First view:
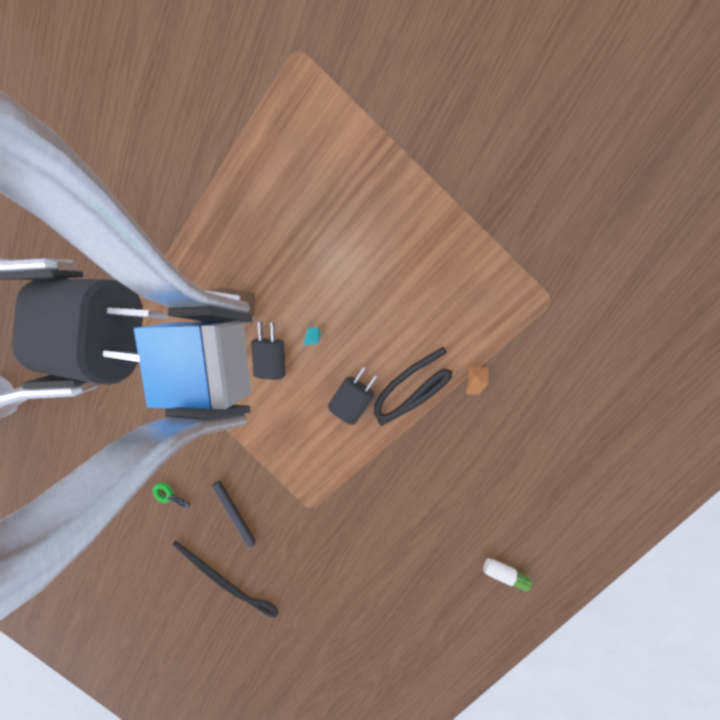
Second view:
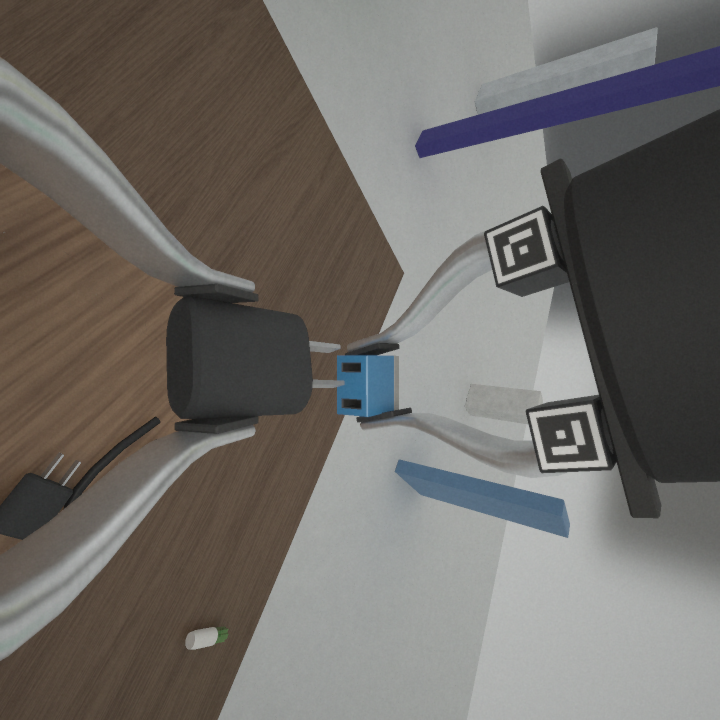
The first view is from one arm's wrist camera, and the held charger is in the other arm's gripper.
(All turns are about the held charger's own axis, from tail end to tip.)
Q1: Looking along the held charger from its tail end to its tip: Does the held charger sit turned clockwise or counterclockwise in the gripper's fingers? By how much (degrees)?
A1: Counterclockwise, 13°
